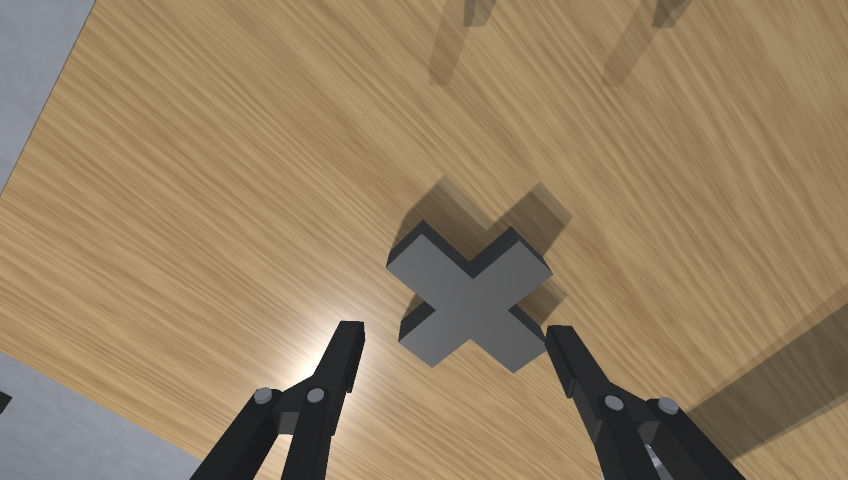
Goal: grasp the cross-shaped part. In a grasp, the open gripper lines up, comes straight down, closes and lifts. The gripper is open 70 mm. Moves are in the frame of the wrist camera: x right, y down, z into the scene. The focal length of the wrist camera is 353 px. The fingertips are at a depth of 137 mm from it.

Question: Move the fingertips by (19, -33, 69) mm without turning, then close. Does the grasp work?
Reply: No

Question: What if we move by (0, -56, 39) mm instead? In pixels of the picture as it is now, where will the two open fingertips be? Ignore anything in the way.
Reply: (377, 199) and (518, 201)

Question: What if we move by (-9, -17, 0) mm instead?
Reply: (340, 288) and (521, 291)
